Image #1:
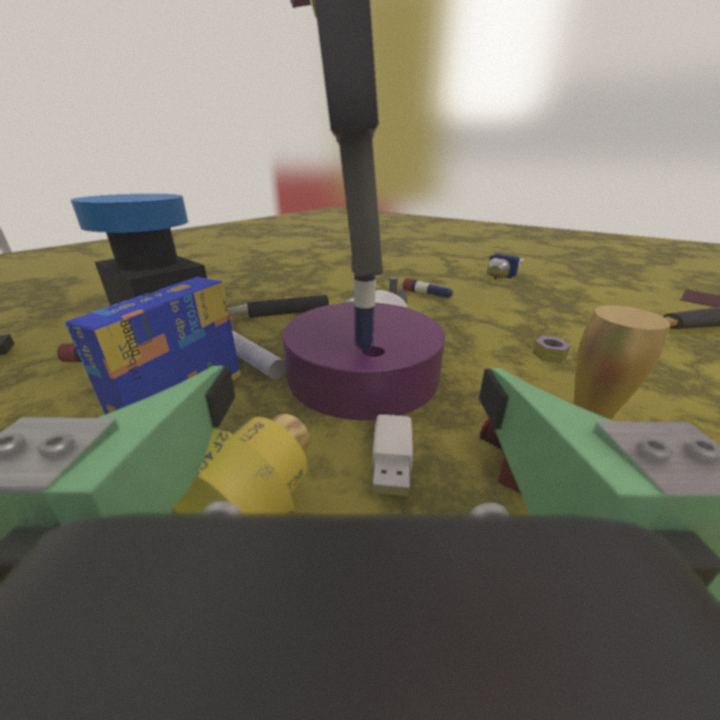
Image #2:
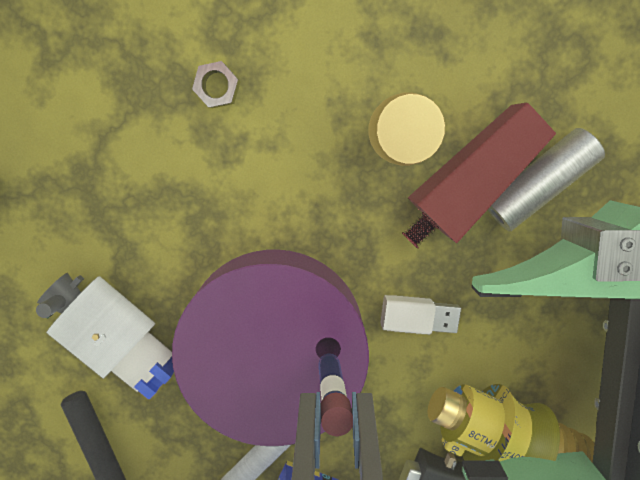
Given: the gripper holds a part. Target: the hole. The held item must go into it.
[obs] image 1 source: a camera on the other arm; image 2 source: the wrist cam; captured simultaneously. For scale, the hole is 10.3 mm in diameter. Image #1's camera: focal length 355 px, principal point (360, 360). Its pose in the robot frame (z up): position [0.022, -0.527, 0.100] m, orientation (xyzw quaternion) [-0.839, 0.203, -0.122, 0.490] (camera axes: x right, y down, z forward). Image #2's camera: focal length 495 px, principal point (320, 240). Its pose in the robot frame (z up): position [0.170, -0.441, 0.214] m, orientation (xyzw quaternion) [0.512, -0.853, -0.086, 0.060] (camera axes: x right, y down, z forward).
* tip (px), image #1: (363, 349)
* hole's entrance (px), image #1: (373, 351)
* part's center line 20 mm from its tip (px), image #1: (364, 307)
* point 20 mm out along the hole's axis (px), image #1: (374, 309)
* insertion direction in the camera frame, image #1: [-0.01, 0.87, 0.49]
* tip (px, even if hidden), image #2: (328, 359)
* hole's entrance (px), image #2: (328, 349)
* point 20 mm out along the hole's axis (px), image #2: (329, 372)
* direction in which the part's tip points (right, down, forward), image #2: [-0.05, -0.21, 0.98]
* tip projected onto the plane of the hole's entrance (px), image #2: (328, 359)
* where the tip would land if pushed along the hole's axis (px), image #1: (363, 351)

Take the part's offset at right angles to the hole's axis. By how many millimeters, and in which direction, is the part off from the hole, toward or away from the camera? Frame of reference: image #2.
4.3 mm away from the camera

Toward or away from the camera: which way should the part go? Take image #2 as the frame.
Toward the camera

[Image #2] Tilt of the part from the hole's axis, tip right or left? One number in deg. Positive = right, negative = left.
-2

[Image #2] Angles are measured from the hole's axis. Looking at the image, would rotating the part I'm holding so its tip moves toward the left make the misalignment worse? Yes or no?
Yes

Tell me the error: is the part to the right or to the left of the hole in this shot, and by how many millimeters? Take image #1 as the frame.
To the left, 4.3 millimeters
